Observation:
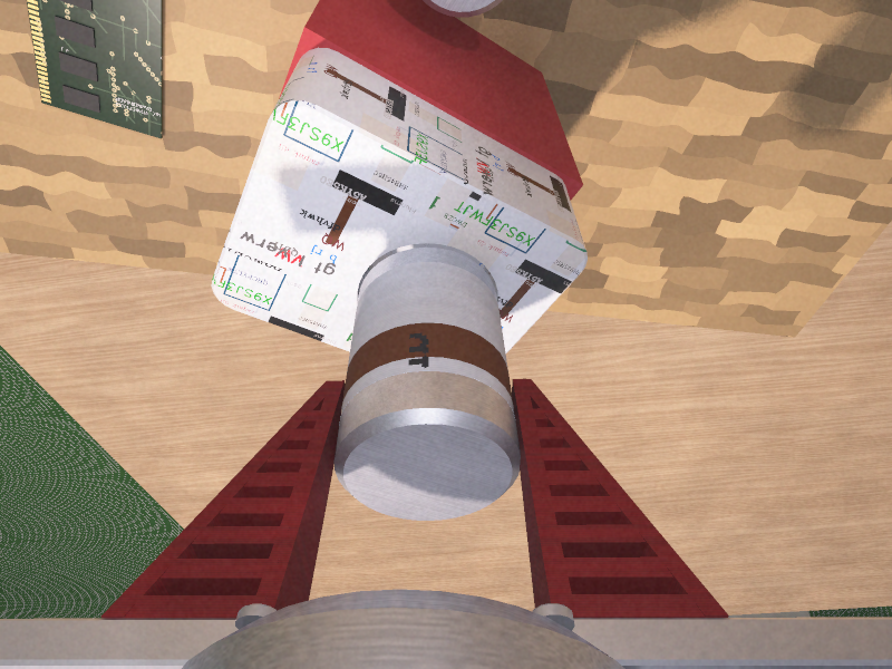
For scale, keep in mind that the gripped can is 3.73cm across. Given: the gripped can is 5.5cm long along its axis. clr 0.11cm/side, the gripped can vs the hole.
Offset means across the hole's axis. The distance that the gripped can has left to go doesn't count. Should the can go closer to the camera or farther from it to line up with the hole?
Farther
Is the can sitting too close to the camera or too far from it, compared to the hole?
Too close
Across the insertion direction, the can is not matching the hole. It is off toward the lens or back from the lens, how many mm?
Toward the lens, 3.2 mm.
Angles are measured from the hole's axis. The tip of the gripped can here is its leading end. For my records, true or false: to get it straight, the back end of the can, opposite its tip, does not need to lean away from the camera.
False
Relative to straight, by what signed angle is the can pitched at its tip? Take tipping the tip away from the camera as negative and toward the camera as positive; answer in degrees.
-2°
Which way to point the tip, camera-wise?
Toward the camera.
